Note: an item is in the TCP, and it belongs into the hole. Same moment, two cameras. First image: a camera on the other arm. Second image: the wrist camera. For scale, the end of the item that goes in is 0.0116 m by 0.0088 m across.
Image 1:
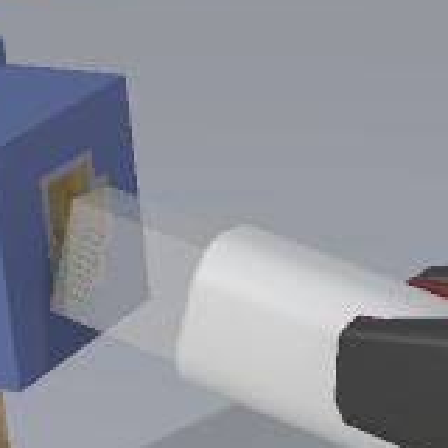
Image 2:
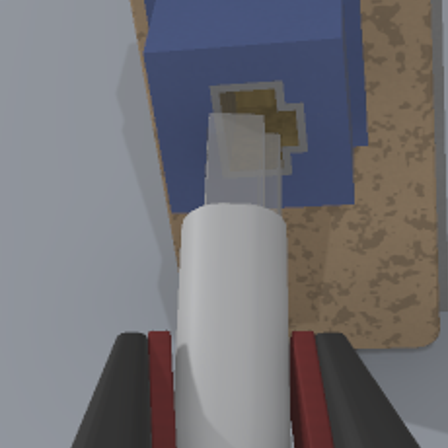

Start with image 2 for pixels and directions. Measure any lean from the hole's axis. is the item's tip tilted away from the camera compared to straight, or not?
no
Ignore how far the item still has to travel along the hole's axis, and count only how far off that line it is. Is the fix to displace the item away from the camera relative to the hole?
No
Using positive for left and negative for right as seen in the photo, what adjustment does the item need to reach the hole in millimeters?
-2.0 mm
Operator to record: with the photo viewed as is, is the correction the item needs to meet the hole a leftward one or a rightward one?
Rightward
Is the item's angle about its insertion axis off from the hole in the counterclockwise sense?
No.
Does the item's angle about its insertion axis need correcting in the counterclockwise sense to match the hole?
Yes.
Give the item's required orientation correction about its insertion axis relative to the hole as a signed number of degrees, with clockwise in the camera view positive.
-10.1°
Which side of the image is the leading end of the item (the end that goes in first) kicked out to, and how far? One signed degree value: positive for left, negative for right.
3.9°
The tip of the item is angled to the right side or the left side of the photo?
It is angled to the left side.
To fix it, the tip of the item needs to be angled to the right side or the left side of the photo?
It needs to be angled to the right side.
